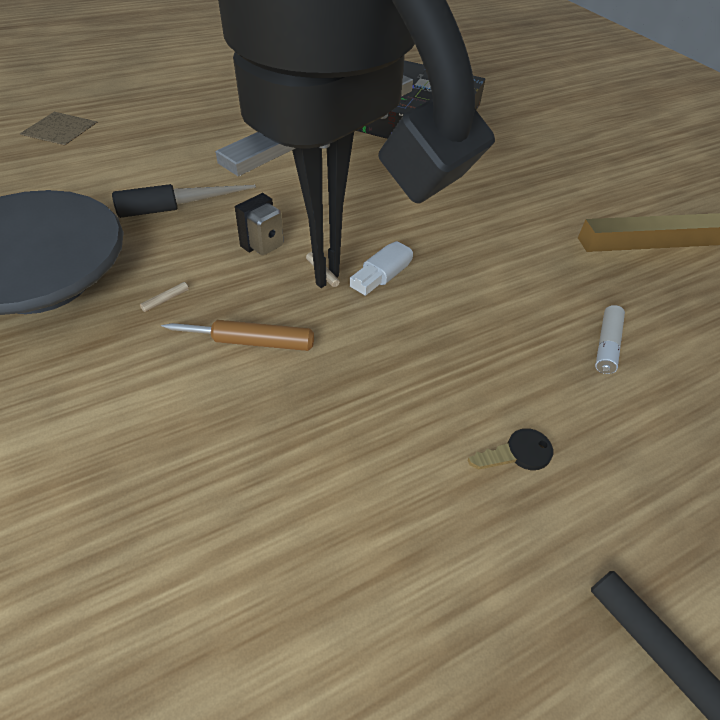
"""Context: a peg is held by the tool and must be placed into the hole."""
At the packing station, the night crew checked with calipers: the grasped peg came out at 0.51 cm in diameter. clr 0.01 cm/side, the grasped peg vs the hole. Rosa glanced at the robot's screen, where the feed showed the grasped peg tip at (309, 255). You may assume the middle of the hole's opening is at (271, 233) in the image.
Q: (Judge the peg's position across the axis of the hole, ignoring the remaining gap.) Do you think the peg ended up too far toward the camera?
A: No
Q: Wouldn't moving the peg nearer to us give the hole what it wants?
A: Yes
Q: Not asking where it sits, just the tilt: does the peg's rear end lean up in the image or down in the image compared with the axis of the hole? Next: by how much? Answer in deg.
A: 9 deg down
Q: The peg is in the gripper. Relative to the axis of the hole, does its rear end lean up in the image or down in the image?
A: down
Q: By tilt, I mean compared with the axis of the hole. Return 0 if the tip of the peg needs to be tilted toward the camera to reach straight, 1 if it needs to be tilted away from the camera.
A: 0
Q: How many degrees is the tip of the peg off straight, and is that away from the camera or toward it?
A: 7°, away from the camera
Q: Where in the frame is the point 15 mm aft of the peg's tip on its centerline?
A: (323, 270)
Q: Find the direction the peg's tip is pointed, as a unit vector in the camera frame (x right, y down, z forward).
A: [-0.57, -0.65, 0.50]
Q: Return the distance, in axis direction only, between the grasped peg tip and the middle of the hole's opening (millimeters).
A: 29.5
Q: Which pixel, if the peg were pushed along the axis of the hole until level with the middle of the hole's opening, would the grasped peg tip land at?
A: (275, 232)
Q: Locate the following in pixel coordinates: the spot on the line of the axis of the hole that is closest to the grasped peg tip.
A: (306, 257)
